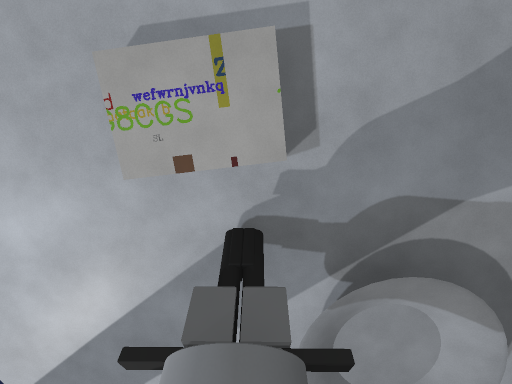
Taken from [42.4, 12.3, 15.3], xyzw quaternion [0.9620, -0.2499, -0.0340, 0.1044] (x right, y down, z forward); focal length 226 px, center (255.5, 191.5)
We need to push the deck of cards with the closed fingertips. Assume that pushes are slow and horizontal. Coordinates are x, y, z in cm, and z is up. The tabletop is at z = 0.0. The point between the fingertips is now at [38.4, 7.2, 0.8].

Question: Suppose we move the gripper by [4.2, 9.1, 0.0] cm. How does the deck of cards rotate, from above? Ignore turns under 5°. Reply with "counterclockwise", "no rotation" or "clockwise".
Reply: counterclockwise

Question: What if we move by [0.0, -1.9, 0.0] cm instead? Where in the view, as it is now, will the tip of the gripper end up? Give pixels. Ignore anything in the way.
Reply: [258, 258]
